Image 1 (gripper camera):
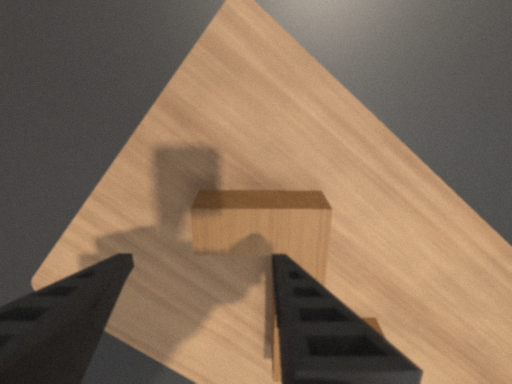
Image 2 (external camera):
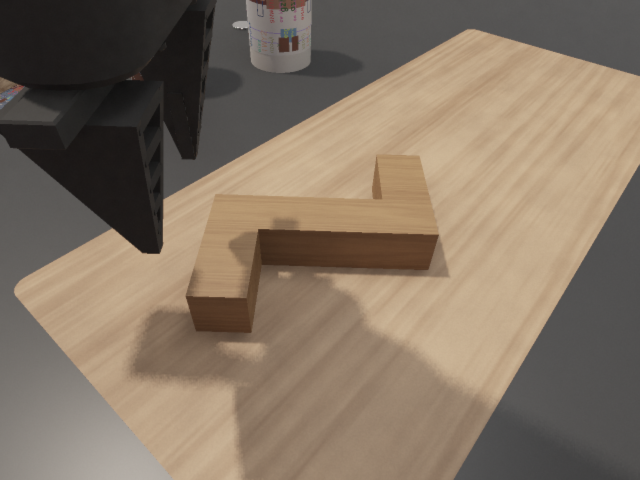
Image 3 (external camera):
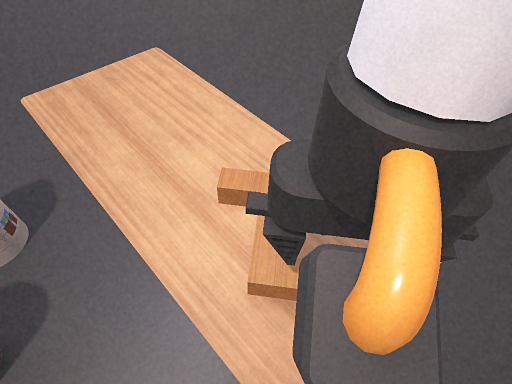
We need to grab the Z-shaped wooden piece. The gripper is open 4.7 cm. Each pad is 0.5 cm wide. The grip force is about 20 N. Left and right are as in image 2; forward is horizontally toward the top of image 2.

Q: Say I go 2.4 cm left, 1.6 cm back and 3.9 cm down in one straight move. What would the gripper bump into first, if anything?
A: Nothing
